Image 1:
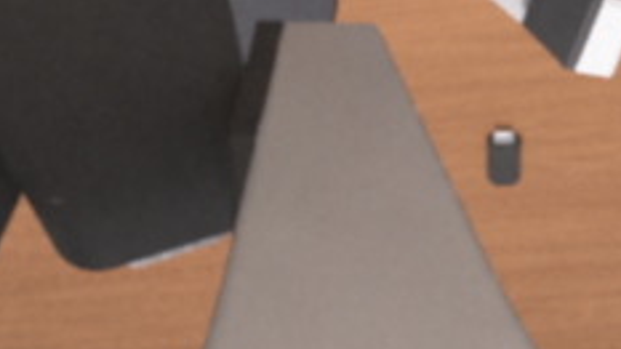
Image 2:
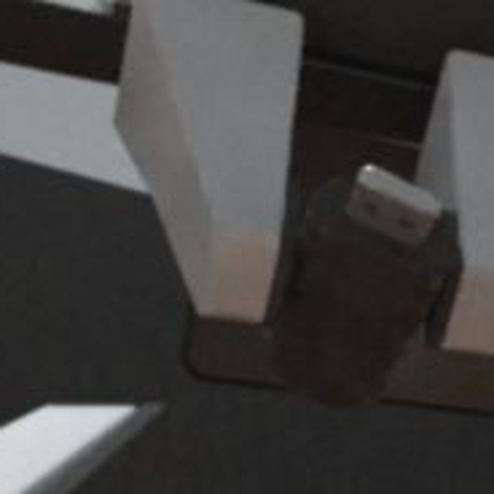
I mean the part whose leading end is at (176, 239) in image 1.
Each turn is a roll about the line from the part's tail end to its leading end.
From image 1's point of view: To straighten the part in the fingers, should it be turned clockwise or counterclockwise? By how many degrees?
19° clockwise
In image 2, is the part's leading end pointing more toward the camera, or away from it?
toward
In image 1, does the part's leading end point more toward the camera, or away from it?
away
